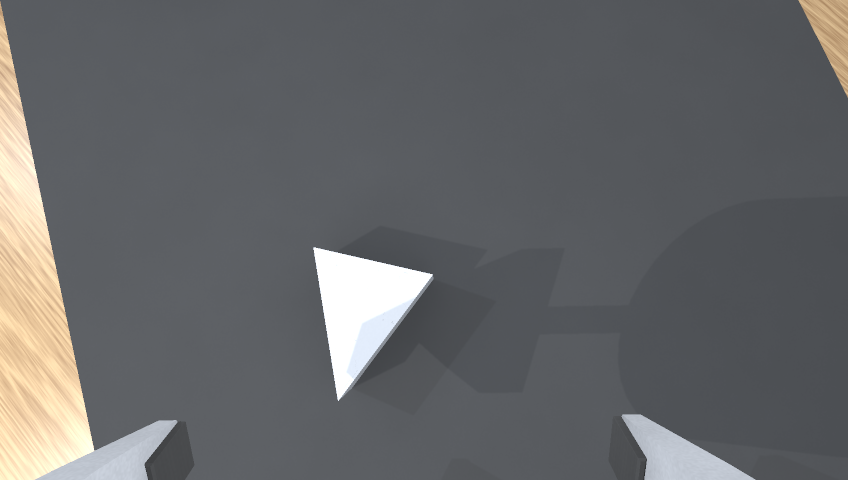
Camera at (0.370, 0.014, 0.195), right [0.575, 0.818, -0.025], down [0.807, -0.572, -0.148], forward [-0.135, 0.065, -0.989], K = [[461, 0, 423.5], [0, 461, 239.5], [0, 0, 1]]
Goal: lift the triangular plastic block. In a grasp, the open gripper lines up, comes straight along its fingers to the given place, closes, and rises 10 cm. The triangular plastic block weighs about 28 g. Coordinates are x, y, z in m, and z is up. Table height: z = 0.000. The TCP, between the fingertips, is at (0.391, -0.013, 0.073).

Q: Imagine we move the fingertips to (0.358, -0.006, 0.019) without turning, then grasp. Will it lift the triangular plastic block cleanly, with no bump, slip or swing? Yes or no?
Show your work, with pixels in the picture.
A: Open fingertips: (236, 315) and (514, 311)
Their height above the table: 0.019 m
Way in: clear.
The fingers overlap it by 0.011 m from their tips.
Width at the pads: 0.033 m
Once gripped, the pads press on it about 25° from head-on.
Weight: about 28 g
Center of mass: (366, 306)
The pads can hold that.
Answer: Yes
